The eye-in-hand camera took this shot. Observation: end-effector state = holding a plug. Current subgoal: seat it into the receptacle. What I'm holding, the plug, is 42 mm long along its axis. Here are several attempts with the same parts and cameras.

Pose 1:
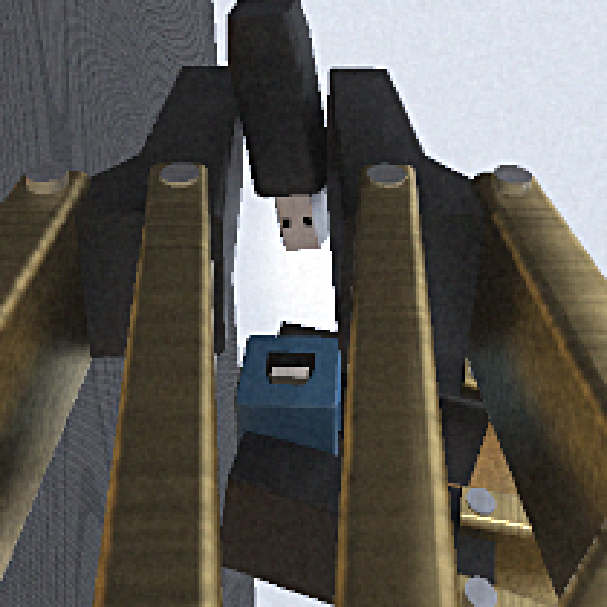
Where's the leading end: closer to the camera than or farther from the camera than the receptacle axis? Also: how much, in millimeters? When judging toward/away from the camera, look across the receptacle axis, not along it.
farther, 6.1 mm
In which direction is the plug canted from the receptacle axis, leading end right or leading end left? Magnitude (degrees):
right, 8°
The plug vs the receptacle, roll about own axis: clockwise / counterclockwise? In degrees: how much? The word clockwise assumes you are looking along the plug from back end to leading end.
clockwise, 3°
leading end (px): (305, 238)

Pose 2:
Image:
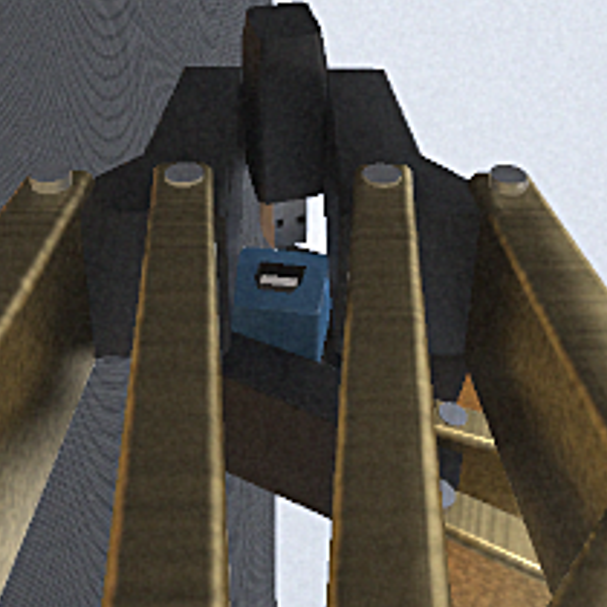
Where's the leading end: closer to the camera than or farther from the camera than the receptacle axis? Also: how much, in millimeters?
farther, 0.6 mm
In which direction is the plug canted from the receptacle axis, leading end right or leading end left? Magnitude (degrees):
right, 1°
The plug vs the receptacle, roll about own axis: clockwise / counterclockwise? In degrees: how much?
counterclockwise, 24°
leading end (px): (285, 231)

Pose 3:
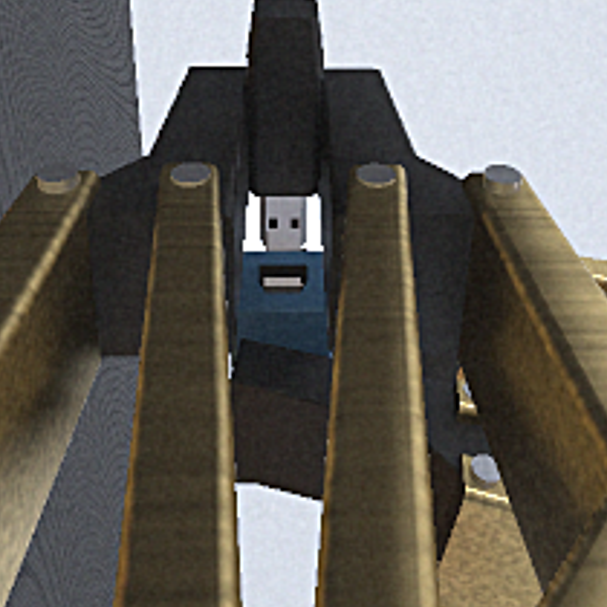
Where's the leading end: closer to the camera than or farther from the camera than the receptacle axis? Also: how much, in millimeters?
closer, 0.1 mm
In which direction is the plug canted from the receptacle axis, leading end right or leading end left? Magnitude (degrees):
0°
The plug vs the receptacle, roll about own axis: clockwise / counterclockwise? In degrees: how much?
0°
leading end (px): (283, 238)

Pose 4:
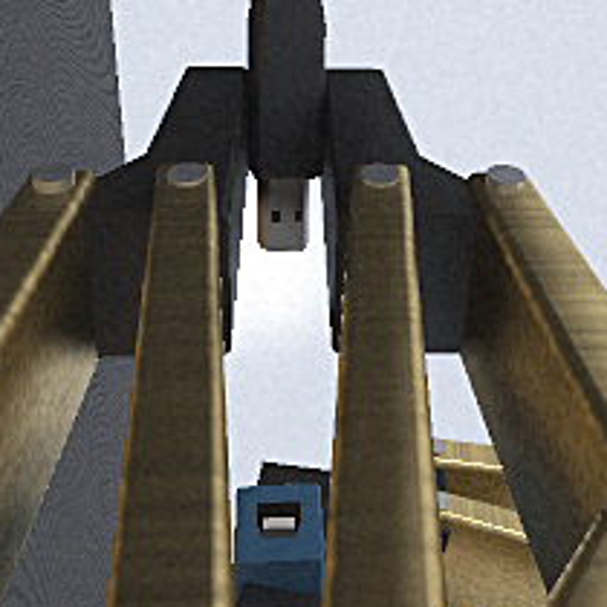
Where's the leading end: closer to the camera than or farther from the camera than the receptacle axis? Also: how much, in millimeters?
closer, 3.0 mm
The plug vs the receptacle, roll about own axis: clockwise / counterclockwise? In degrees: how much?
counterclockwise, 7°
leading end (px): (283, 245)

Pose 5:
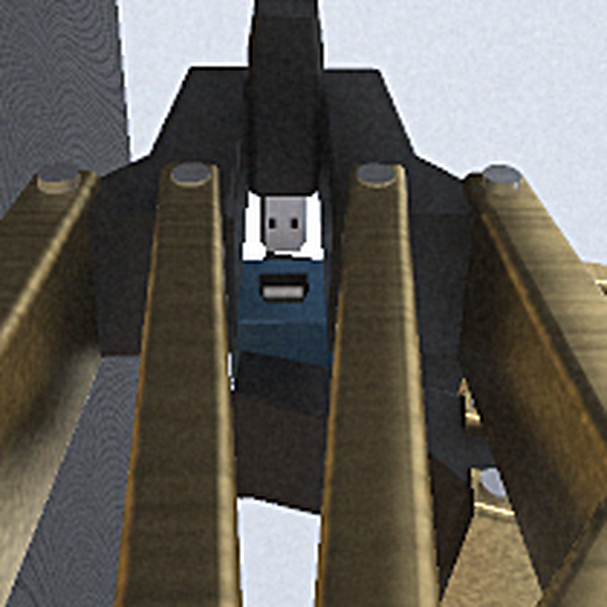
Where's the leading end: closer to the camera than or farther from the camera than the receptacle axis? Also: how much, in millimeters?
farther, 3.0 mm
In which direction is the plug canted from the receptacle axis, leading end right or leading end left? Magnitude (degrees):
0°
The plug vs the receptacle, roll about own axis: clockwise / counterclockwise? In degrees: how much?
clockwise, 1°
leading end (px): (283, 239)

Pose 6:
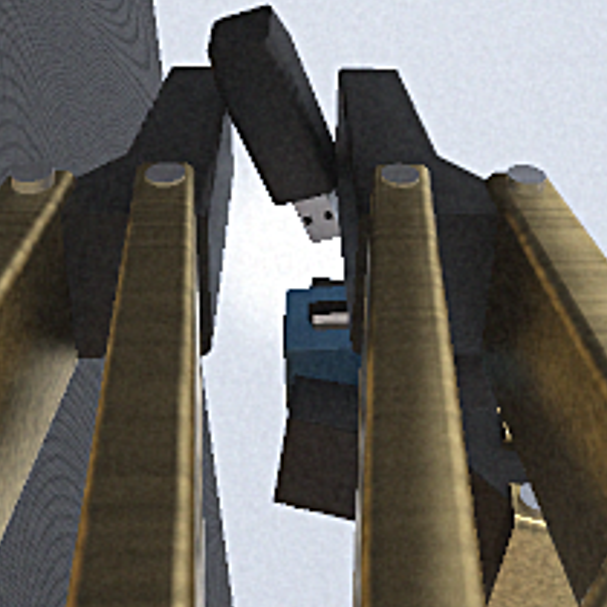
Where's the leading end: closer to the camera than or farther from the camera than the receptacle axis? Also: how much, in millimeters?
farther, 0.2 mm
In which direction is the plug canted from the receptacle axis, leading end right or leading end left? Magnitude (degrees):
right, 17°
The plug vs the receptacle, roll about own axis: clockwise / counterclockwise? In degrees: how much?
clockwise, 2°
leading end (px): (328, 225)

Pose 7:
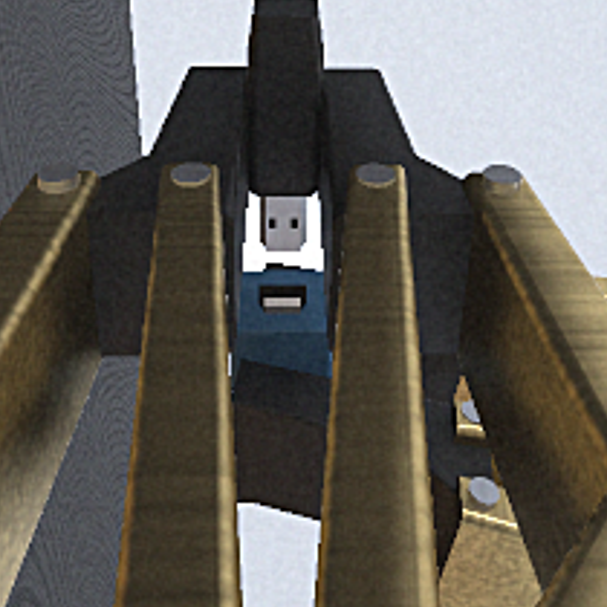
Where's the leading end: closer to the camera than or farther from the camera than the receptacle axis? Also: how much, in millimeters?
0.0 mm
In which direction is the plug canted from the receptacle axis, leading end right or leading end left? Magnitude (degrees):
0°
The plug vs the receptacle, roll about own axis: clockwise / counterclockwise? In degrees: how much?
0°
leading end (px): (283, 239)

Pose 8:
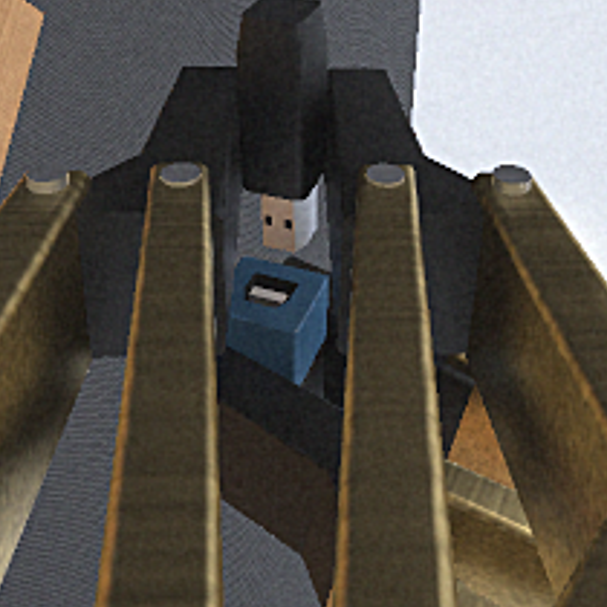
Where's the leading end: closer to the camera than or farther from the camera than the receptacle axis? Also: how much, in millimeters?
farther, 0.6 mm
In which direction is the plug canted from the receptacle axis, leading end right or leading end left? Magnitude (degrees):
right, 2°
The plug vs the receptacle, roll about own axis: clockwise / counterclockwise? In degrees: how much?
counterclockwise, 1°
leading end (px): (286, 237)
